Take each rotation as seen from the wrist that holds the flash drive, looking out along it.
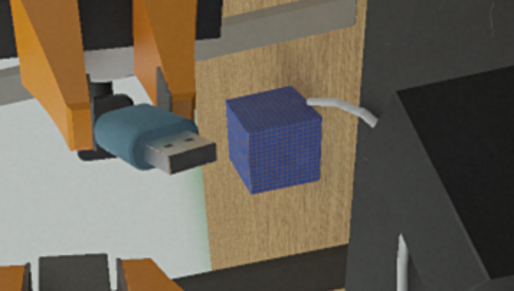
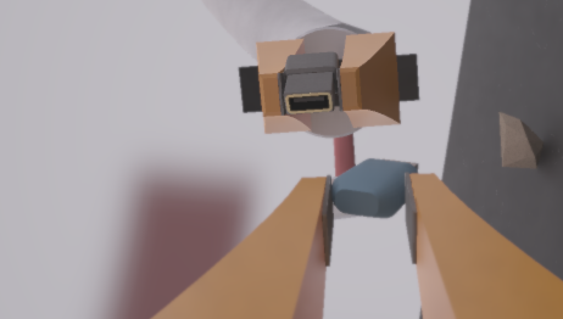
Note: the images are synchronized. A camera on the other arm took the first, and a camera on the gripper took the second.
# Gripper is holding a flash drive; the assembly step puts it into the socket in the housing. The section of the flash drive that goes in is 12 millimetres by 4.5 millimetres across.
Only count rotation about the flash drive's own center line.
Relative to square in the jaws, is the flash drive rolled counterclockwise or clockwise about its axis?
Clockwise
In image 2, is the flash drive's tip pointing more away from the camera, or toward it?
Away
